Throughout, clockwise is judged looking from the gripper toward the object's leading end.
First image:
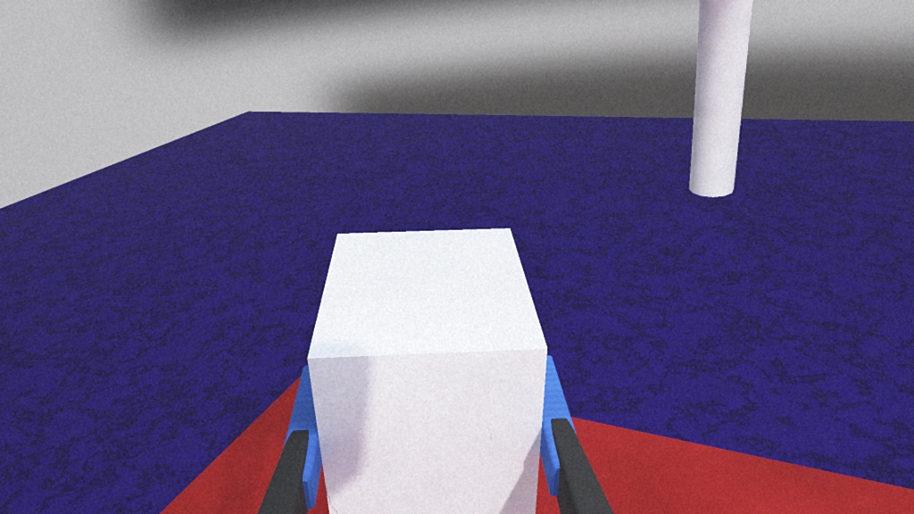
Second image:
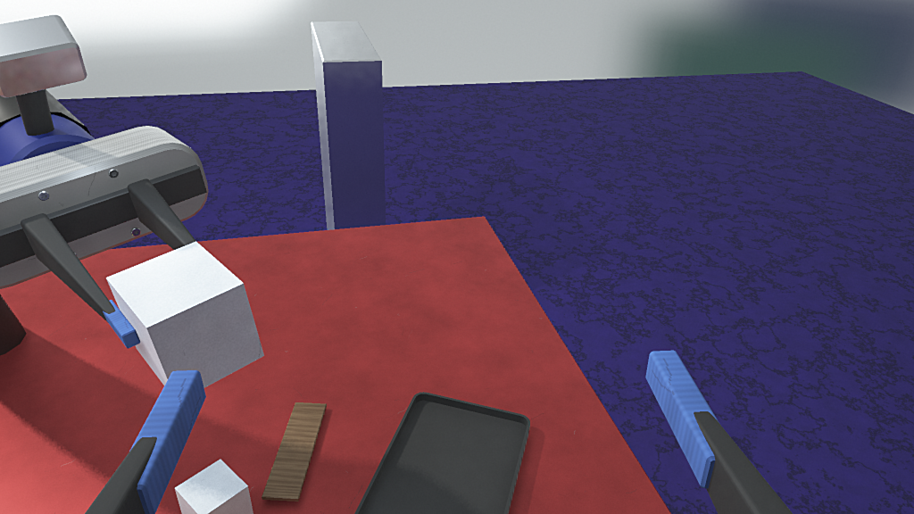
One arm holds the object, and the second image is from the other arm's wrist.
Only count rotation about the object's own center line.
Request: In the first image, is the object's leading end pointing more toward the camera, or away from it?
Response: Away
